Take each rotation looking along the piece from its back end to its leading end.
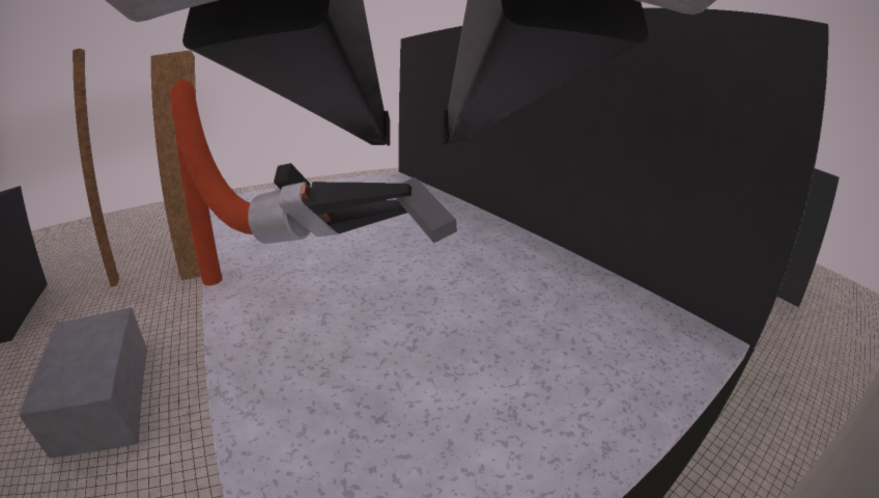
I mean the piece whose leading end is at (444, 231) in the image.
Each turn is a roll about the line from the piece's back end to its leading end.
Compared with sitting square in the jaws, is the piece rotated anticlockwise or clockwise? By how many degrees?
Anticlockwise, 19°
